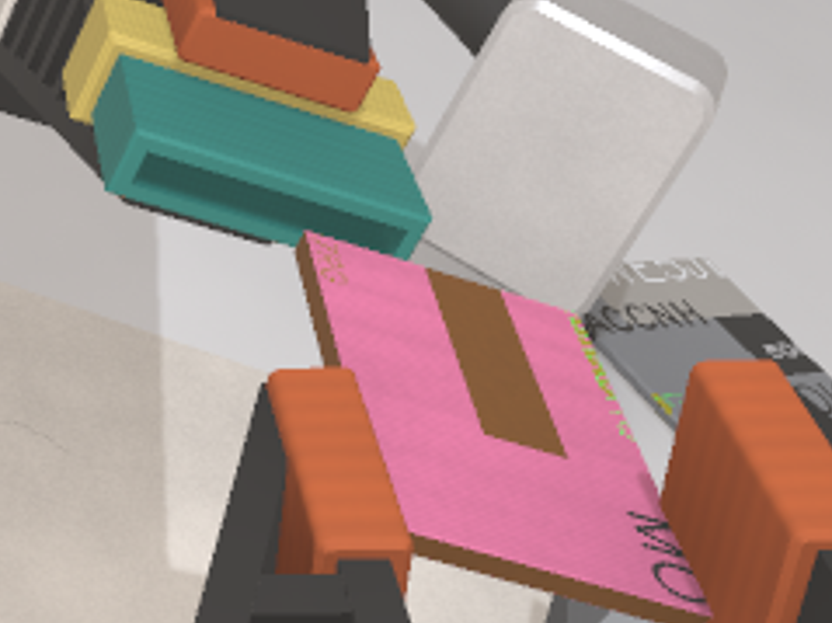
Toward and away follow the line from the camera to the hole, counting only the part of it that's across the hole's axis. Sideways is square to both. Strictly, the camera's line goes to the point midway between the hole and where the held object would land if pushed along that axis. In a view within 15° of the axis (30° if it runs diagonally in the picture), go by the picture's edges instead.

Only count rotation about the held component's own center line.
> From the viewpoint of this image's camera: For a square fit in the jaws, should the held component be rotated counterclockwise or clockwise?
counterclockwise
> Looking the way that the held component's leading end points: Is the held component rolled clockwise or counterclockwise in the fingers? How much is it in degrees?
20 deg clockwise
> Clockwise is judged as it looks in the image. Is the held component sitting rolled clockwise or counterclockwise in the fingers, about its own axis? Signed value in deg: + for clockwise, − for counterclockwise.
20
